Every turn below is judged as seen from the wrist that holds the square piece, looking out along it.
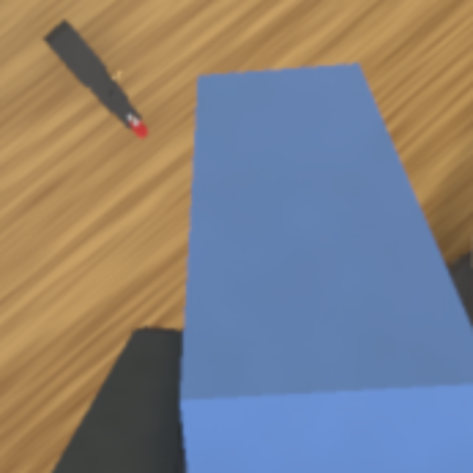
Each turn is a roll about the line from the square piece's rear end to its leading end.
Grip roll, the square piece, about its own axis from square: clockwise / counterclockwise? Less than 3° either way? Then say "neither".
counterclockwise
